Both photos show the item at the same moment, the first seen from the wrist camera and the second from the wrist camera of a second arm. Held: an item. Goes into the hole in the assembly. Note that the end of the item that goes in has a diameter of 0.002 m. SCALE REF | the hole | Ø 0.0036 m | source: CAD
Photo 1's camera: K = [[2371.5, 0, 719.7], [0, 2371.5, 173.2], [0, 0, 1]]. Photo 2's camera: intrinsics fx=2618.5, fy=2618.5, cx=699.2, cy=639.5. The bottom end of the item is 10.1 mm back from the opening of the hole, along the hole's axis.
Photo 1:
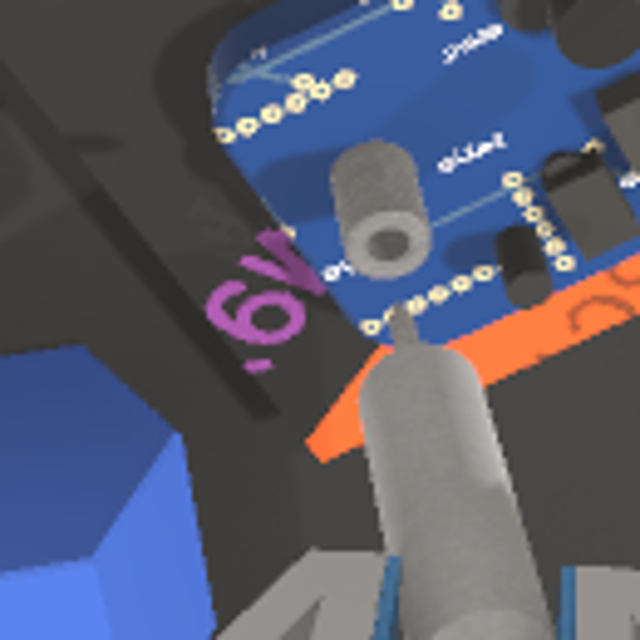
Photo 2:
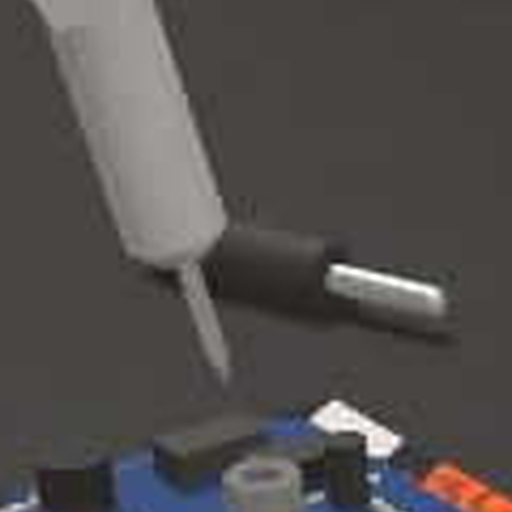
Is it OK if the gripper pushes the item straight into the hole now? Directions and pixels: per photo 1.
No. Swing the item's tail end 13° farther from the camera, pivoting on its leading end. Shift the item 2.6 mm farther from the camera. Then slide it straight in.
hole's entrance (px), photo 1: (388, 248)
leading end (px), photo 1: (396, 303)
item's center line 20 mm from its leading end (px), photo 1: (428, 430)
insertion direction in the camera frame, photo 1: [-0.24, -0.61, 0.76]
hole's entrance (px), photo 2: (261, 472)
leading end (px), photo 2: (226, 380)
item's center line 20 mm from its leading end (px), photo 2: (159, 185)
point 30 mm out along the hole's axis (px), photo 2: (236, 171)
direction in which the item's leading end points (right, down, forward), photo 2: [0.20, 0.82, 0.54]
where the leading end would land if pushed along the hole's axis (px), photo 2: (235, 478)
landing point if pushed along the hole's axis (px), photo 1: (380, 225)

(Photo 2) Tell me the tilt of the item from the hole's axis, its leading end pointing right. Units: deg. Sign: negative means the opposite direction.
13

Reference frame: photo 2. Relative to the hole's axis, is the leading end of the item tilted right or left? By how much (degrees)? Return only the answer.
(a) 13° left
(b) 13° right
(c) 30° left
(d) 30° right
b
